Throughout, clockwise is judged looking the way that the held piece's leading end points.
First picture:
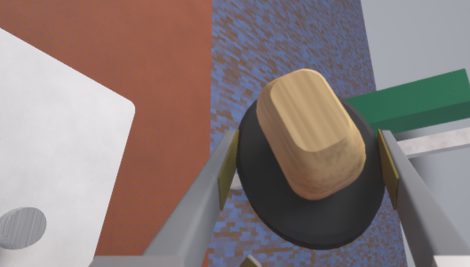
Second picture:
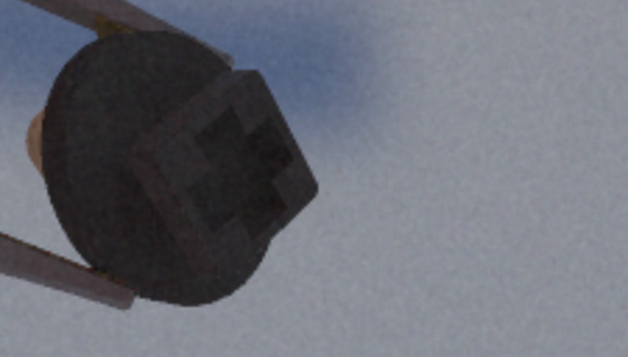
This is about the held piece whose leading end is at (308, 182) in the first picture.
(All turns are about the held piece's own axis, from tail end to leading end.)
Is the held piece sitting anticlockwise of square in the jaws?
yes

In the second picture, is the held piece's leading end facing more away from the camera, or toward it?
toward

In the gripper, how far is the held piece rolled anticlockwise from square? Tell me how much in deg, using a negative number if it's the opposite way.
27.3
